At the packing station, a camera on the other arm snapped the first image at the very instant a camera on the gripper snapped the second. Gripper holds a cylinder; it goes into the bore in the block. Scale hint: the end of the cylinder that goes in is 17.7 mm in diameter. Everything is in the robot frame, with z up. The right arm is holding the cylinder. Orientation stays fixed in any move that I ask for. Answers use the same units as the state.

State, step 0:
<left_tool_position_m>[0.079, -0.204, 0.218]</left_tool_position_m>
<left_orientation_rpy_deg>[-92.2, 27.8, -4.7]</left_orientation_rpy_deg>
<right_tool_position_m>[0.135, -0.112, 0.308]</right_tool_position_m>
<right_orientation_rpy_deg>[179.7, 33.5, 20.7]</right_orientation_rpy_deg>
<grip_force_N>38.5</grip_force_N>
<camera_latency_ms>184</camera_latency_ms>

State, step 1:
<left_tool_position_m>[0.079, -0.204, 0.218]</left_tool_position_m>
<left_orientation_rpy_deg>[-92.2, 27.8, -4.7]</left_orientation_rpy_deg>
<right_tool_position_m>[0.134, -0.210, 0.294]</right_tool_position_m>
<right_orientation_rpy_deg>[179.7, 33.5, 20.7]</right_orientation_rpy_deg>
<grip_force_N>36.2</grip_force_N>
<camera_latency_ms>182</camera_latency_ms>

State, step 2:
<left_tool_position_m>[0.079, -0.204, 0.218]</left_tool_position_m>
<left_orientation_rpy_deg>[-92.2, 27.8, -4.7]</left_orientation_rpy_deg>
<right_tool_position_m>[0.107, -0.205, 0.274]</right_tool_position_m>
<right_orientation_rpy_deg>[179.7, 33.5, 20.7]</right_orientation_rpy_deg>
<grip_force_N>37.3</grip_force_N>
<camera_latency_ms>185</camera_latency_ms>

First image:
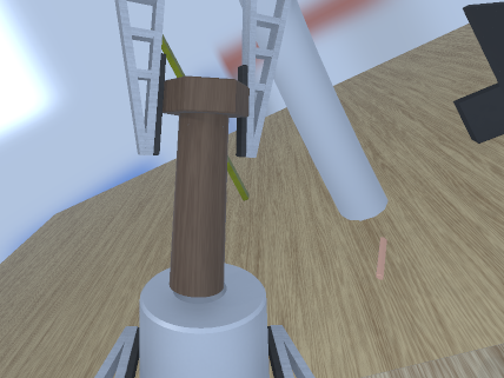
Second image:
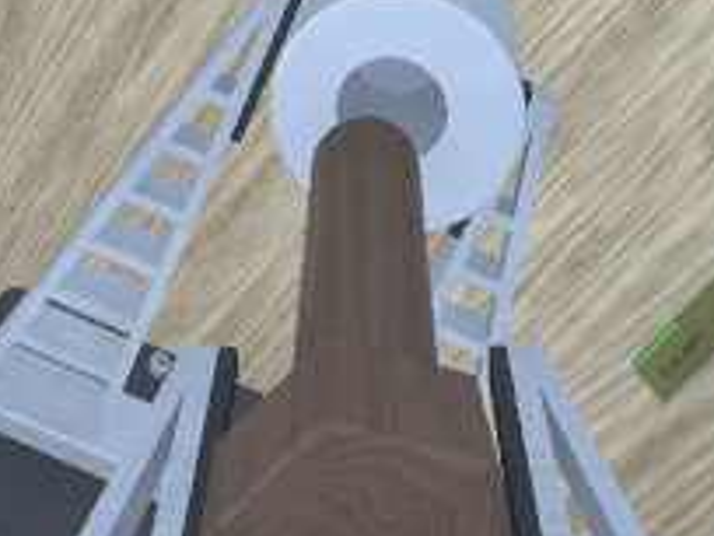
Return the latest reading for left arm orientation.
[-92.2, 27.8, -4.7]
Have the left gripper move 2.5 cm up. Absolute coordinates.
[0.079, -0.204, 0.243]
